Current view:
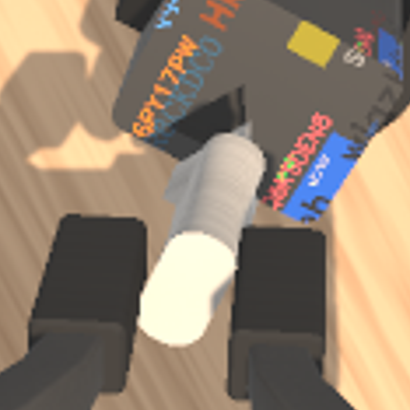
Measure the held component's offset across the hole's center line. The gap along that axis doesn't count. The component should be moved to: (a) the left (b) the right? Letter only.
a
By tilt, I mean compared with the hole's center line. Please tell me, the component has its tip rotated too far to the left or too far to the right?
Too far to the right.
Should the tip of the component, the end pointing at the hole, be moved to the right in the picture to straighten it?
No
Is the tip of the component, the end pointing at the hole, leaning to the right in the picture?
Yes
